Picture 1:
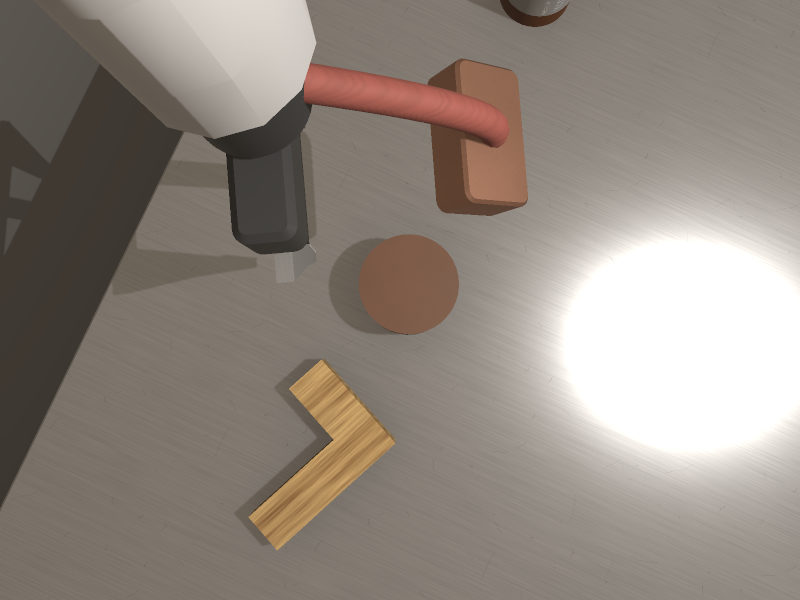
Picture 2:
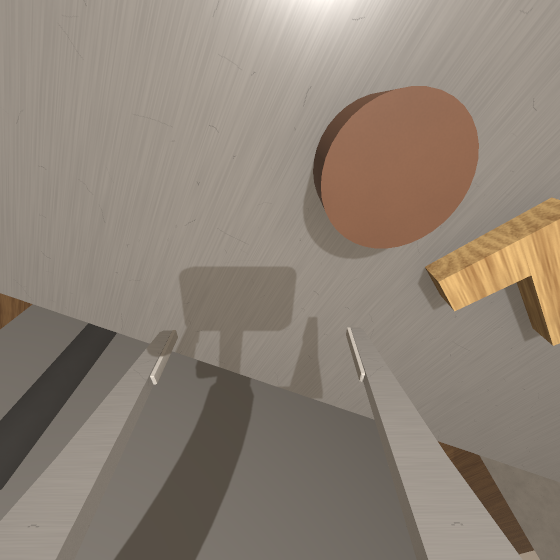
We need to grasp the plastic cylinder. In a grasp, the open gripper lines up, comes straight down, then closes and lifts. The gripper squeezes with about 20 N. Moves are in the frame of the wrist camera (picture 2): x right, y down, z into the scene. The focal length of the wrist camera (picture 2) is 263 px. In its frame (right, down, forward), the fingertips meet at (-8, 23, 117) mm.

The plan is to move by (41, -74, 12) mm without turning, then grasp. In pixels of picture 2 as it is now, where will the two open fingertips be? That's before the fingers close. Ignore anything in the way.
(270, 176) and (424, 173)

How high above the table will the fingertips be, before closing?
14 mm

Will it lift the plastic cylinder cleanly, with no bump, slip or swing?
No.

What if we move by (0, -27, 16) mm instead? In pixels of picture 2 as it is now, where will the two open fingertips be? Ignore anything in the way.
(190, 273) and (339, 271)

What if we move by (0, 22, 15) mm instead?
(189, 371) and (338, 369)
